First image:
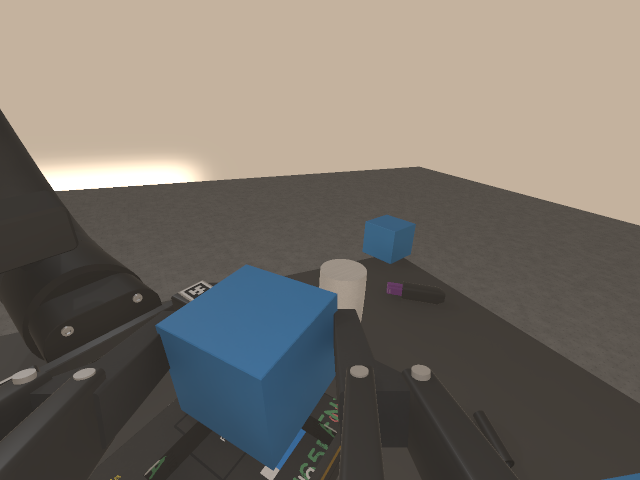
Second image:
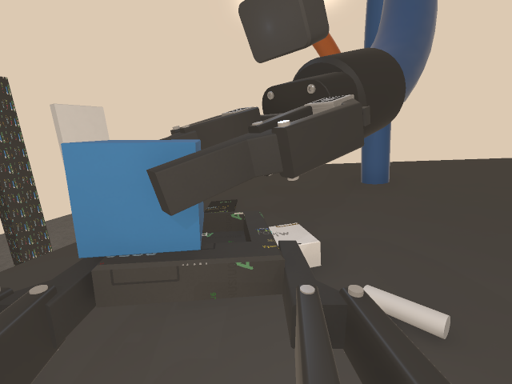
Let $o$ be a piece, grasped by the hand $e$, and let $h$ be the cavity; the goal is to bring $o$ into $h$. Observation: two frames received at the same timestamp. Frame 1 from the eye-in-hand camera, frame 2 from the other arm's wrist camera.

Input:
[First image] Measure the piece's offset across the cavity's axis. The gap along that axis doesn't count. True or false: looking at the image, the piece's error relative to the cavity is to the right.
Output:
True
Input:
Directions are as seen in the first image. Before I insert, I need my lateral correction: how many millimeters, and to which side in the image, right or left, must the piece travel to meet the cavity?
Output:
9.4 mm, left
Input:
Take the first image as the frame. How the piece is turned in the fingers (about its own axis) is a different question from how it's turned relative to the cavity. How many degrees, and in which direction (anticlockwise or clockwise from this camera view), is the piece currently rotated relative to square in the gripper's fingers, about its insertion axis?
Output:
30°, clockwise
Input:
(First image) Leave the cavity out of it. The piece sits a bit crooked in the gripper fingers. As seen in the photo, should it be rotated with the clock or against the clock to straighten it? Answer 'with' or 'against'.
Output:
against
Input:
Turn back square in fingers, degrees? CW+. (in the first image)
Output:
-30°
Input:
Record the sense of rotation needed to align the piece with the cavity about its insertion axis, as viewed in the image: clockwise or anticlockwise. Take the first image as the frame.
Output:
clockwise
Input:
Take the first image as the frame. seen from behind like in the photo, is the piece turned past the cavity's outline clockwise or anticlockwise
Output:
anticlockwise
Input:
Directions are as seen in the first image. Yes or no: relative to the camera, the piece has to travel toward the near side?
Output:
Yes
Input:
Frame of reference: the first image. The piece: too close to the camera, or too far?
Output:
Too far
